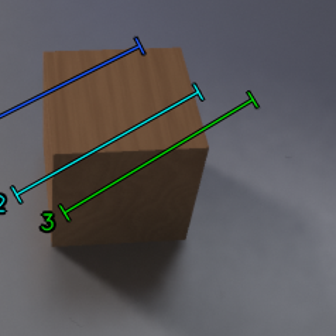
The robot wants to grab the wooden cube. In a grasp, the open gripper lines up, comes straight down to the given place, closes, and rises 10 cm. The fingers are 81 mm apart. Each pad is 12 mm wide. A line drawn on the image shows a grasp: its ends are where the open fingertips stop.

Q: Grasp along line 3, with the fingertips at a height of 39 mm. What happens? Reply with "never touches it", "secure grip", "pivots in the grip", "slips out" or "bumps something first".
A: slips out
